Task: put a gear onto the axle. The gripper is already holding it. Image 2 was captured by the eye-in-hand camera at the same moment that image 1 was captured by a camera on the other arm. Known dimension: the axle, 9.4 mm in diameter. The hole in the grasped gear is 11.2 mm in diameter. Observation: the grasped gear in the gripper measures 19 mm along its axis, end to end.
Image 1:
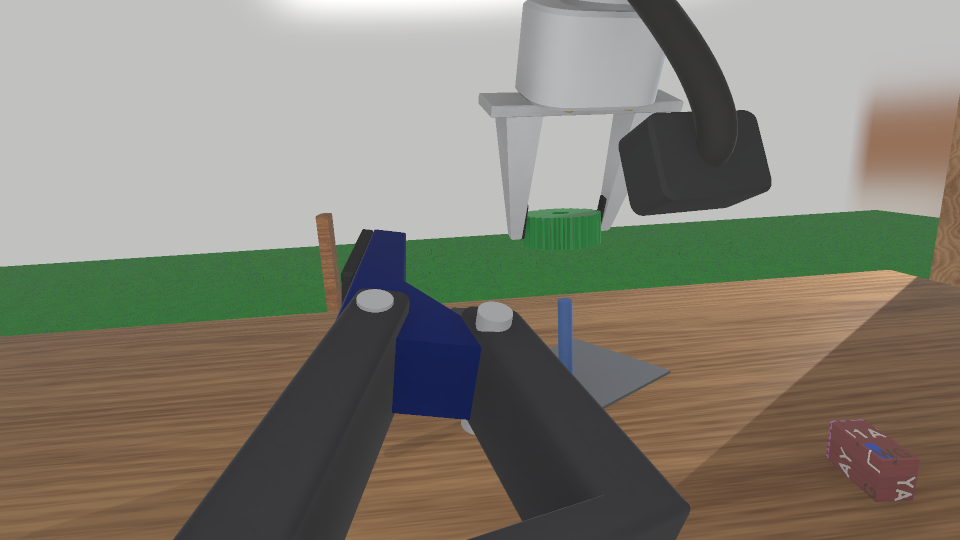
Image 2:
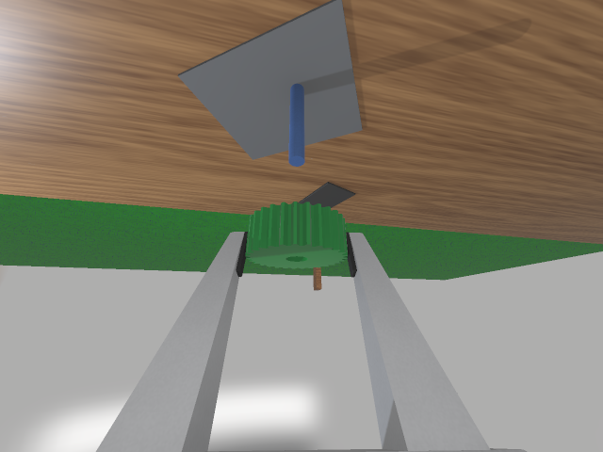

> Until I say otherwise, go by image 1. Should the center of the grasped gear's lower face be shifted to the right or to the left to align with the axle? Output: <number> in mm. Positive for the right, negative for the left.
2
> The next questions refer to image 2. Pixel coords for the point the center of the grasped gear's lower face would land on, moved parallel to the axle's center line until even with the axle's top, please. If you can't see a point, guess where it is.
[297, 166]
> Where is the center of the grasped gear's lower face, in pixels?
[297, 223]
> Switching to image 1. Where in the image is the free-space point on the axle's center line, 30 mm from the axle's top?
[564, 254]
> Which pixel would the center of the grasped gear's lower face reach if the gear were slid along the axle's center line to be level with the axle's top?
[561, 298]
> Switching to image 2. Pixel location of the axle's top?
[296, 161]
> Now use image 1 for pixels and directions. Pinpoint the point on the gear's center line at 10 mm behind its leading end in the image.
[560, 227]
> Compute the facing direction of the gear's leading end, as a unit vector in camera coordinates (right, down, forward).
[0.05, 0.97, 0.23]
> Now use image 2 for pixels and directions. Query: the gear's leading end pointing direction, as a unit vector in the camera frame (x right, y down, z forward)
[0.00, -0.93, 0.38]
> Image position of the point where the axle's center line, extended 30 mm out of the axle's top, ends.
[296, 207]
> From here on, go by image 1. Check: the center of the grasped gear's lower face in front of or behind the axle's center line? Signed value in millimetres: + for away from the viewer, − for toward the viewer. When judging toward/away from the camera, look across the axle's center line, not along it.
4
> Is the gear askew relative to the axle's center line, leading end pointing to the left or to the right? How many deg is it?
0 degrees
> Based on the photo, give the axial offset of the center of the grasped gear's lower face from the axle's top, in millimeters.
37
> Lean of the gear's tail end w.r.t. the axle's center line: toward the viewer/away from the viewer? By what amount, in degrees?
0 degrees
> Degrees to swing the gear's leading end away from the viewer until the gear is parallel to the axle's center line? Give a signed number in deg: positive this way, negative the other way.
0
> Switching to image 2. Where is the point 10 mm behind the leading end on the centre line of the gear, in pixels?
[297, 241]
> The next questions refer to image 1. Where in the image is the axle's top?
[564, 300]
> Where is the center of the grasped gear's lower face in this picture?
[560, 242]
